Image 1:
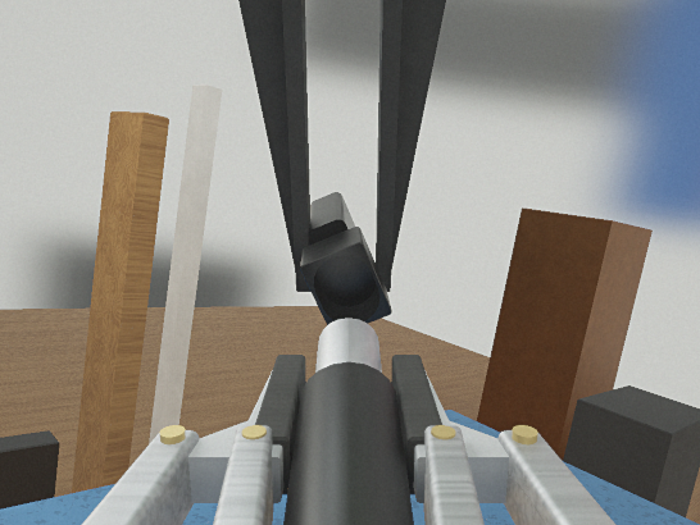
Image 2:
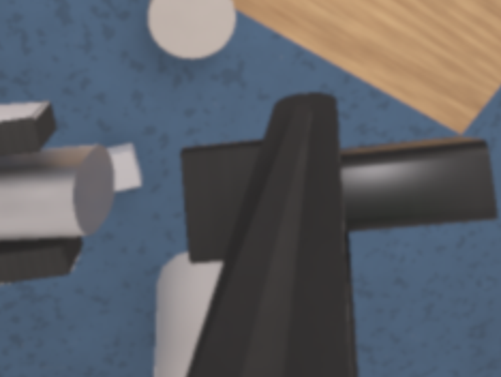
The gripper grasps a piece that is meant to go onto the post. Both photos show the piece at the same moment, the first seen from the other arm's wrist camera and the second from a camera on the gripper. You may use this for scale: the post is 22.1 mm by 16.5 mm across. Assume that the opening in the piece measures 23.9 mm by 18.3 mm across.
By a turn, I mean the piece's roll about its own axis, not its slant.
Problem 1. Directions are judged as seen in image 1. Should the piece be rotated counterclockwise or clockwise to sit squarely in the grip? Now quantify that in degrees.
clockwise, 23°

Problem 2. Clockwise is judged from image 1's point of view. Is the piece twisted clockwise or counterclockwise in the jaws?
counterclockwise
